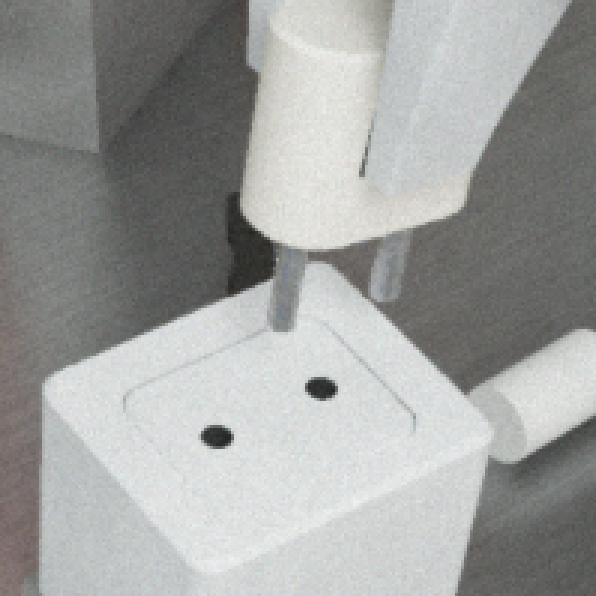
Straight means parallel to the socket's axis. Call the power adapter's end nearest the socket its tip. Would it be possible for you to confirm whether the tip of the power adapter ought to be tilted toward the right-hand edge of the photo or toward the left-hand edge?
It ought to be tilted toward the right-hand edge.
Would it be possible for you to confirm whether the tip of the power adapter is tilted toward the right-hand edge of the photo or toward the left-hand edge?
It is tilted toward the left-hand edge.
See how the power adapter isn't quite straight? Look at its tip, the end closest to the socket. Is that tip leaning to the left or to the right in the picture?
Left
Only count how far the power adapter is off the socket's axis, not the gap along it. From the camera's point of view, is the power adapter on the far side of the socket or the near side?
The far side
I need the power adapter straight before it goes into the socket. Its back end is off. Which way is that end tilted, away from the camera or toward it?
Away from the camera.
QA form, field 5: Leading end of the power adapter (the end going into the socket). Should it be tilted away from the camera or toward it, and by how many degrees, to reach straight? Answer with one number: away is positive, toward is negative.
11°
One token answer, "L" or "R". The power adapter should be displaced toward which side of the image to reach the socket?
L
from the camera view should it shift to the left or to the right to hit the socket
to the left
